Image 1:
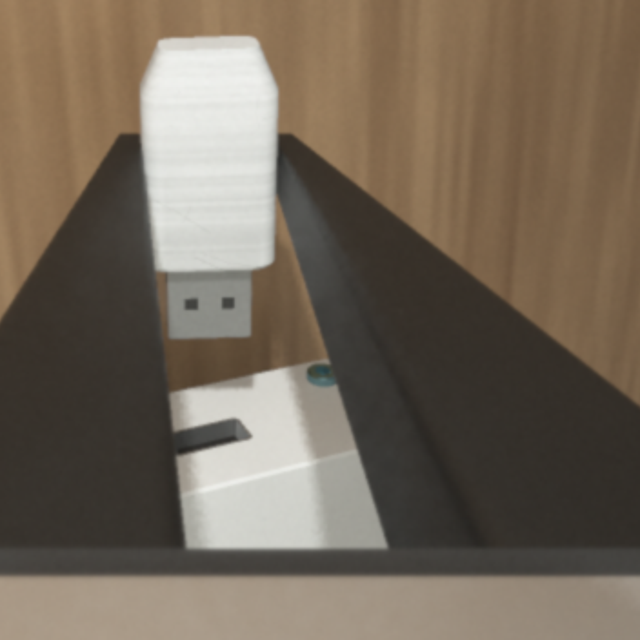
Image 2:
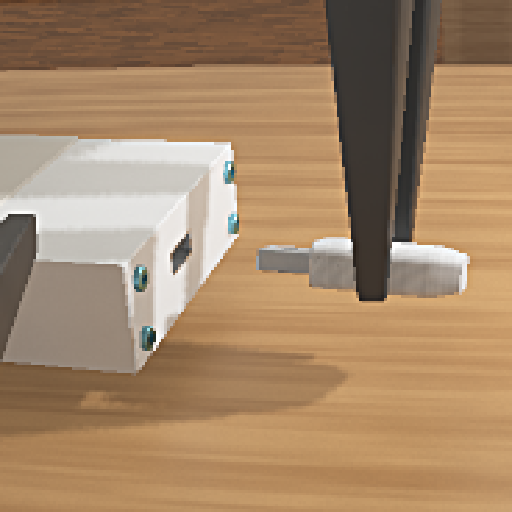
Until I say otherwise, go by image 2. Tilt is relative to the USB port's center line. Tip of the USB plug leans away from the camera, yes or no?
No
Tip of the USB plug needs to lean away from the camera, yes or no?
Yes
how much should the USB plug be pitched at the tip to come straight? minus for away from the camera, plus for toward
-1.7°
